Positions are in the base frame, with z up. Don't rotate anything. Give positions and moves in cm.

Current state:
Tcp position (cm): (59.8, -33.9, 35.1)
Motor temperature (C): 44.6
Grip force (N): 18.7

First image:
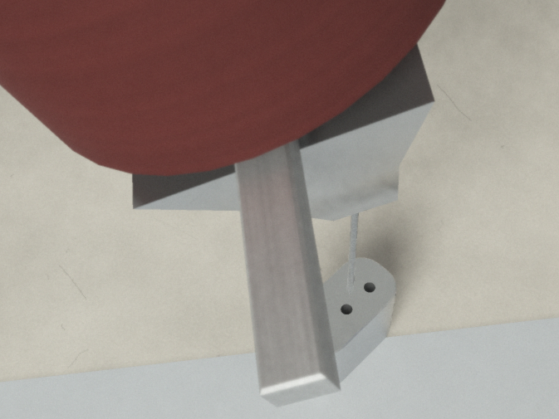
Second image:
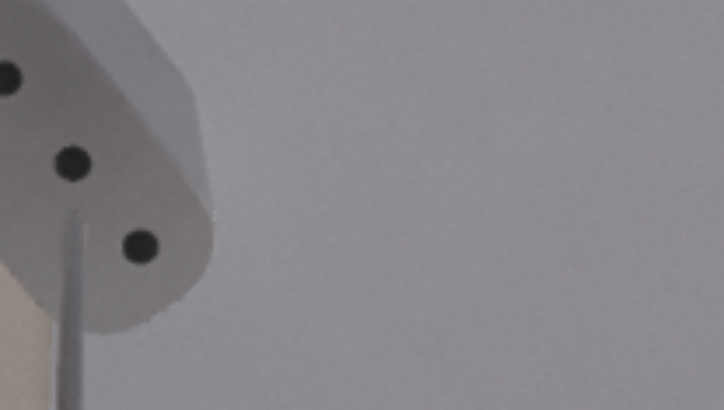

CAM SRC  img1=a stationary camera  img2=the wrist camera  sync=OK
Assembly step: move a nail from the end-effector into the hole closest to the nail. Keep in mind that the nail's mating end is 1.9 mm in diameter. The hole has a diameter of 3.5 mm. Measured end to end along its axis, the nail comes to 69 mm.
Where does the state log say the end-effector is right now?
(59.8, -33.9, 35.1)
